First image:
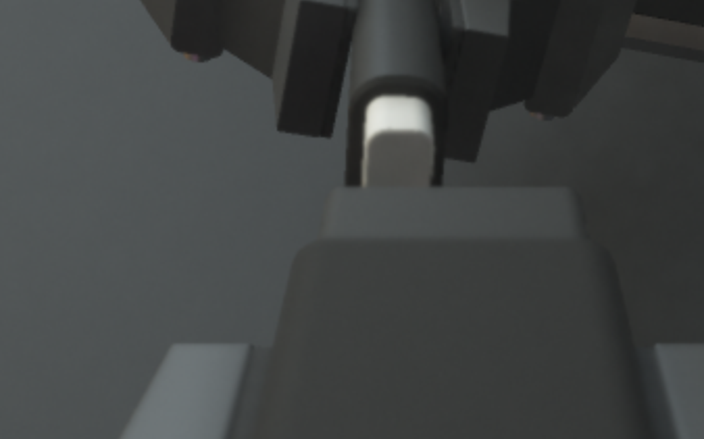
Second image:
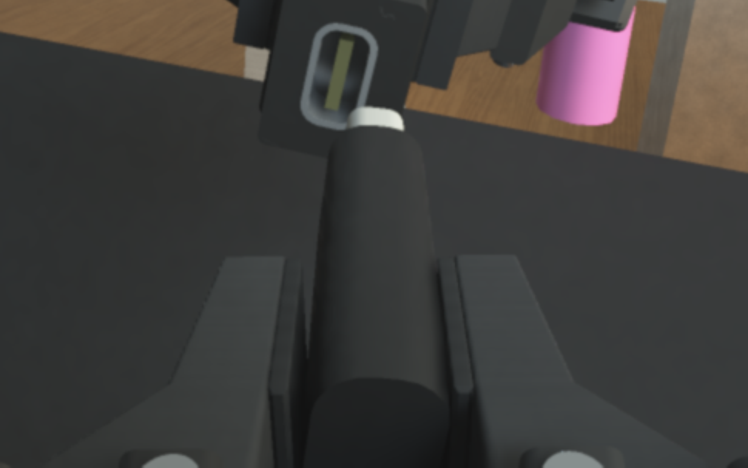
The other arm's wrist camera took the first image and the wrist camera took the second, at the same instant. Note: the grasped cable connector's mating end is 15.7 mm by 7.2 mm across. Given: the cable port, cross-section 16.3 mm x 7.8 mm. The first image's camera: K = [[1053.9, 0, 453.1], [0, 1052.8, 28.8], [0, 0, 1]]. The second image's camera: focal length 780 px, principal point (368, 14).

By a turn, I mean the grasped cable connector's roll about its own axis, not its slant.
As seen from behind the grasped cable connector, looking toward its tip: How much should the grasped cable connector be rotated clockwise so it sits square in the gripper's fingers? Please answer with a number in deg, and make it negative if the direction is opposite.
-8

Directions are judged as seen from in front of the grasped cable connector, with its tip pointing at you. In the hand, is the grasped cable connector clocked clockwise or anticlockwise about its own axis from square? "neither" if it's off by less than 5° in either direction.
anticlockwise
